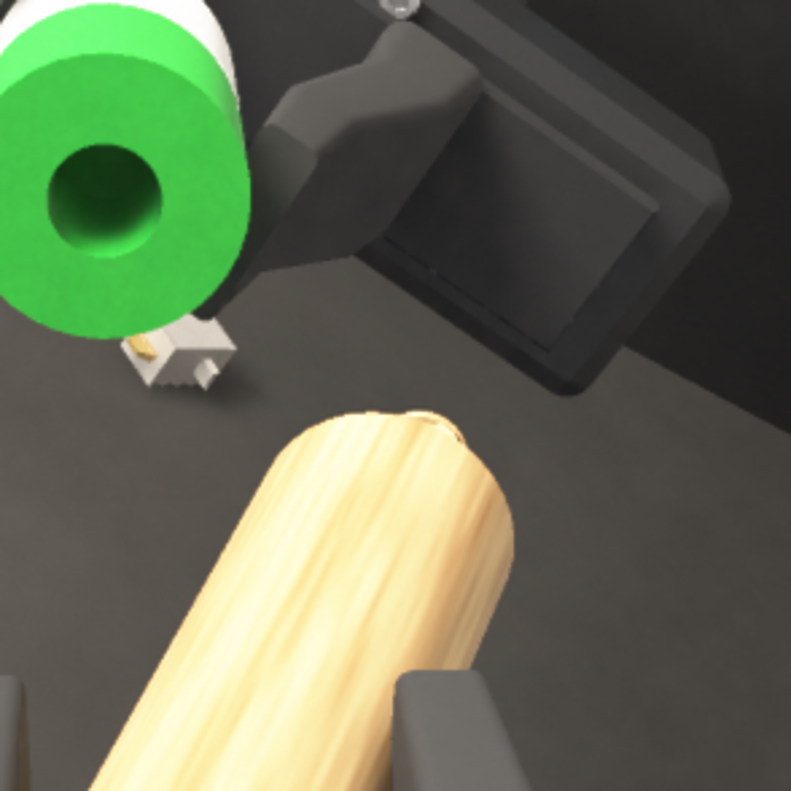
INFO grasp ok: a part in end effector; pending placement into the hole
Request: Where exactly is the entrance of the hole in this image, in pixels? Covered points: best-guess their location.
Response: (104, 201)
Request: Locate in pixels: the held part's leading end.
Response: (423, 452)
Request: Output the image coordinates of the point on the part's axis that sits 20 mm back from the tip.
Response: (366, 568)
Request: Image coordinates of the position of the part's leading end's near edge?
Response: (419, 410)
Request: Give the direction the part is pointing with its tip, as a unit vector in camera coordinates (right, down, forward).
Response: [0.32, -0.55, 0.77]
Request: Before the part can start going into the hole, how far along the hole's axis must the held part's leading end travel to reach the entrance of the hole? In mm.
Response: 1 mm
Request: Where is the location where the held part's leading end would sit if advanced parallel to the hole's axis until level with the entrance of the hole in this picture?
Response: (421, 445)
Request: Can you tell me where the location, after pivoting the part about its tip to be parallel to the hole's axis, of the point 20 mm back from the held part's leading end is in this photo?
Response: (455, 568)
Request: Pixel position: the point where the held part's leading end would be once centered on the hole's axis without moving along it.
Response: (104, 207)
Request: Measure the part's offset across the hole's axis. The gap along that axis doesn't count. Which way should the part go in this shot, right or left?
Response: It should go left.
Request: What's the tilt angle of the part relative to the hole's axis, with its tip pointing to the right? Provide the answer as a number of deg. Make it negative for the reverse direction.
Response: 19.3
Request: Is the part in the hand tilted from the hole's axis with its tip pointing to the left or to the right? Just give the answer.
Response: Right
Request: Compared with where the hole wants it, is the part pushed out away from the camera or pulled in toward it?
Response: Pushed out
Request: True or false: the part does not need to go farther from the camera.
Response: True
